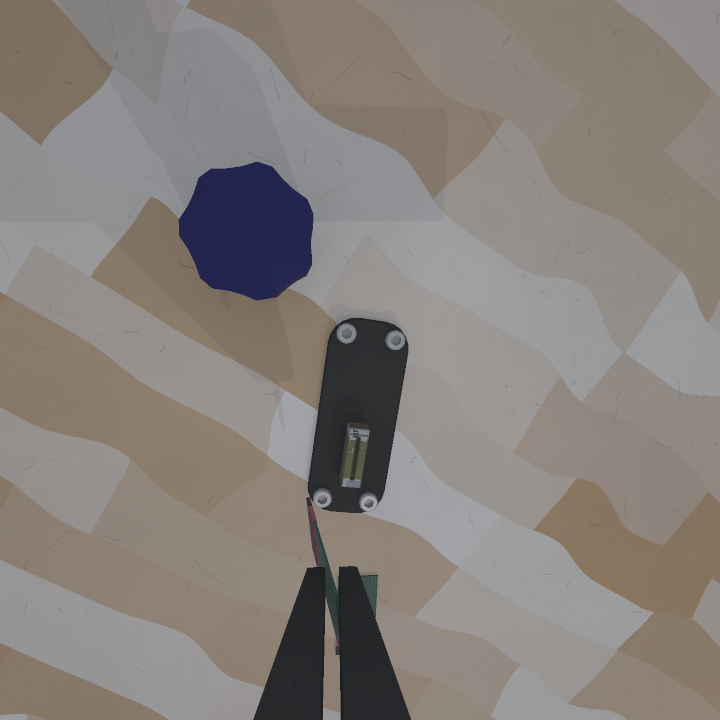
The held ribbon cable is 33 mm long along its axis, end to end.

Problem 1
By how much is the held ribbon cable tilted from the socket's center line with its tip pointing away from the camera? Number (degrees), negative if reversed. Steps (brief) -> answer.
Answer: Tip at (310, 522)
30 mm back along its center line: (336, 615)
If it were straight, that would be at (310, 612)
The difference has a component of 10.3 px away from the camera
At about 4.65 px/mm, that's 10.3 / 4.65 = 2.2 mm
Its back end leans asin(2.2 / 30) = 4° that way, so its tip points toward the camera
=> -4

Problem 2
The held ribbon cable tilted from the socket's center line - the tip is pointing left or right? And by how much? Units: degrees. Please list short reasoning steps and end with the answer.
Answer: Tip at (310, 522)
30 mm back along its center line: (336, 615)
If it were straight, that would be at (310, 612)
The difference has a component of 24.9 px right
At about 5.39 px/mm, that's 24.9 / 5.39 = 4.6 mm
Its back end leans asin(4.6 / 30) = 9° that way, so its tip points left
=> Left, 9°

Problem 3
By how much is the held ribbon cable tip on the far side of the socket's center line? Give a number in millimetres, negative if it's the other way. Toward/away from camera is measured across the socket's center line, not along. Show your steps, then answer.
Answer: Tip at (310, 522), socket at (355, 458)
Gap along the axis ≈ 28.2 mm
Pushed straight in, it lands at (310, 474)
Its miss has a component of 9.0 px away from the camera
Scale that way ≈ 2.86 px/mm
Offset = 9.0 / 2.86 = 3.1 mm
=> 3.1

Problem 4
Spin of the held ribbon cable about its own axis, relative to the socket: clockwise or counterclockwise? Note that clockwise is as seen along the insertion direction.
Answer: Counterclockwise

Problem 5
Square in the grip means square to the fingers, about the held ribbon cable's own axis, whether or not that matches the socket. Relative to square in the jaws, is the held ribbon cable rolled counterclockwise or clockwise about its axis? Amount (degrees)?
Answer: Counterclockwise, 5°

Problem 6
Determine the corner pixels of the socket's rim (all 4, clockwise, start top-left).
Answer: (356, 436), (360, 437), (353, 480), (349, 480)

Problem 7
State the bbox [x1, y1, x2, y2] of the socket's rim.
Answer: [349, 436, 360, 480]

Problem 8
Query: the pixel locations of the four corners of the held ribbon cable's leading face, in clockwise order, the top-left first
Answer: (306, 497), (309, 496), (315, 546), (312, 547)

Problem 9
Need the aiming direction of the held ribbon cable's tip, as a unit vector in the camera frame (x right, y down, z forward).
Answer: [-0.27, -0.22, 0.94]

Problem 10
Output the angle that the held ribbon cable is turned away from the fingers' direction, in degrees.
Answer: 13°

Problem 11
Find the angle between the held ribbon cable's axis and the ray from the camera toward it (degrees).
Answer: 35°

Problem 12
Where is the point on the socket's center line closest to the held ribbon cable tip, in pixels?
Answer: (366, 502)
